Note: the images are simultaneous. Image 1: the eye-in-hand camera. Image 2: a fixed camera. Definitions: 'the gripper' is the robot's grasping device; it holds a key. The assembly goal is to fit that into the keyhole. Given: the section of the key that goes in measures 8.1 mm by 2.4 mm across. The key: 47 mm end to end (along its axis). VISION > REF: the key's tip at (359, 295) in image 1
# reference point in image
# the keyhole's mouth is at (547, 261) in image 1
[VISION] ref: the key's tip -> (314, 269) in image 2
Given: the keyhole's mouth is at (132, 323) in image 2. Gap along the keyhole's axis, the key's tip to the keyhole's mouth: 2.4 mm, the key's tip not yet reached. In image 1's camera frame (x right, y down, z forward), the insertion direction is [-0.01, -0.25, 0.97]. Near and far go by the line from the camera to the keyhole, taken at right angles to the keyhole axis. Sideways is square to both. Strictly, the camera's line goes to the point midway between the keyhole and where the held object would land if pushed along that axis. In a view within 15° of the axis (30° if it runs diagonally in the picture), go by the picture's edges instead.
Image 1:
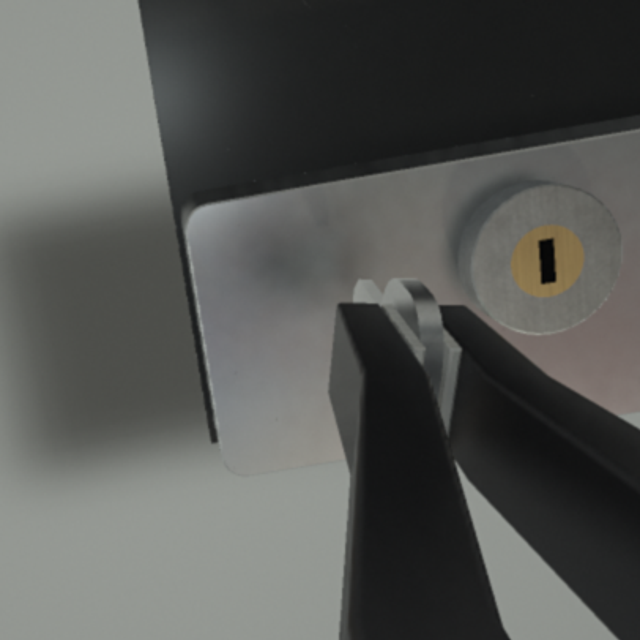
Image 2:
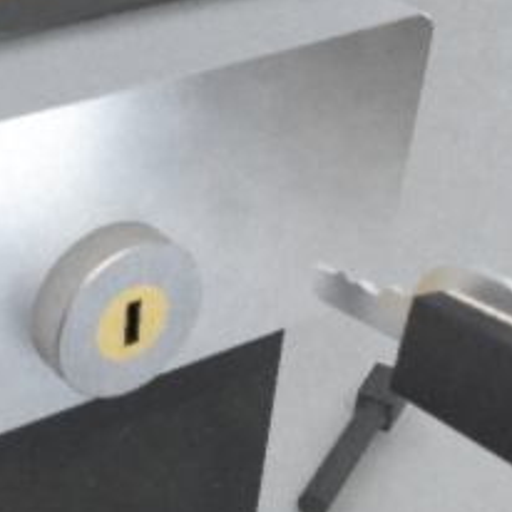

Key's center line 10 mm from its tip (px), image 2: (355, 290)
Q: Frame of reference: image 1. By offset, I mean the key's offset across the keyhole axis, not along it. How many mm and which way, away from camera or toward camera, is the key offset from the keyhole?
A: 28.9 mm toward the camera.
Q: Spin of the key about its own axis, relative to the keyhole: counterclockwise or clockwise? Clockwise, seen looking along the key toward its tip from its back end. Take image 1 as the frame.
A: Clockwise
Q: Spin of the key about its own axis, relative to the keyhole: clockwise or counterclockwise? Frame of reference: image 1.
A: Clockwise
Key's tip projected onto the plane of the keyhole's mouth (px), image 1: (356, 292)
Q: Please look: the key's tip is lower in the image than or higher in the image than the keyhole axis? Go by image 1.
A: Lower
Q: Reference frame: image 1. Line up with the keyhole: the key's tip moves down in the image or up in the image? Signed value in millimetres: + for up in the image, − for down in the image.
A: 23.3
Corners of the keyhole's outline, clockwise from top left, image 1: (538, 240), (553, 237), (556, 282), (541, 284)
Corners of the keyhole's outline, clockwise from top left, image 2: (126, 303), (141, 298), (138, 342), (123, 347)
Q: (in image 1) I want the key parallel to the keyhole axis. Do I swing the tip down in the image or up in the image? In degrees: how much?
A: 5° down
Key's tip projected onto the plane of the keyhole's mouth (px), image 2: (305, 263)
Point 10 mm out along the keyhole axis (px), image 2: (168, 353)
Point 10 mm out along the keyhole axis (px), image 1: (570, 270)
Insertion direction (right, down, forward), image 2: [-0.50, -0.51, 0.70]
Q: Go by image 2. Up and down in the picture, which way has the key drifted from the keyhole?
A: Up
